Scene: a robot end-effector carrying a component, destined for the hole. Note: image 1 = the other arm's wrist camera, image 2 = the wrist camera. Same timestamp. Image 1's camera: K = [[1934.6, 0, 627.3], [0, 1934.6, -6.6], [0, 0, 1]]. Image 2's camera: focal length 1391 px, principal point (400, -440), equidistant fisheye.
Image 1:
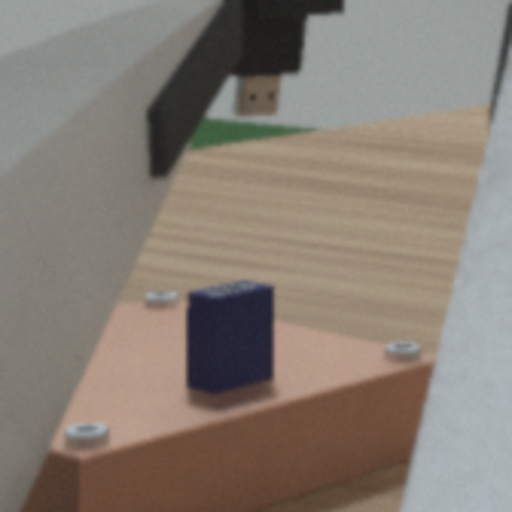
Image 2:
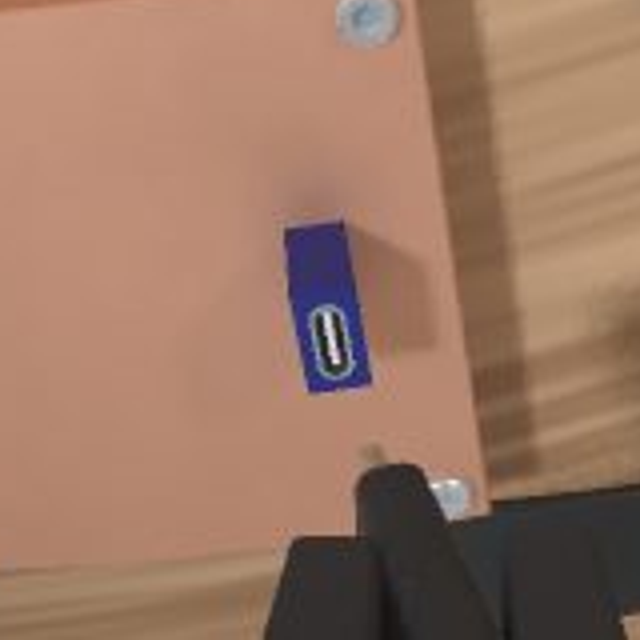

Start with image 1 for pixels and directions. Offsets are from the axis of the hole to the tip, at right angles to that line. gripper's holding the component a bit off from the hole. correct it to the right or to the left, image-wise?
to the left
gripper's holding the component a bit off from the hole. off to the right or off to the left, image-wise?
to the right
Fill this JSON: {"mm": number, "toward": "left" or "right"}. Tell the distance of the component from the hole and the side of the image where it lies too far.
{"mm": 3.6, "toward": "right"}
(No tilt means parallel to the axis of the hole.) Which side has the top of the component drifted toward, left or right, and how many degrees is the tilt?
Right, 5°
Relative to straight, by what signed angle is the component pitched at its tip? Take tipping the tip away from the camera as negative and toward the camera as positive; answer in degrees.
-6°
